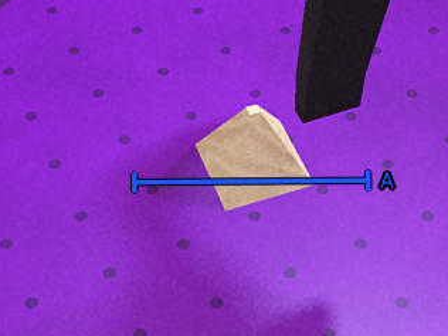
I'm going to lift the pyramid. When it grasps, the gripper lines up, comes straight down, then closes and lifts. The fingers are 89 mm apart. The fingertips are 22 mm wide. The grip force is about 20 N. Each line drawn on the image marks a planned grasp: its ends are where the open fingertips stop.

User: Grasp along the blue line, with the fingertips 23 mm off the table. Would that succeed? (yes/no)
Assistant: no
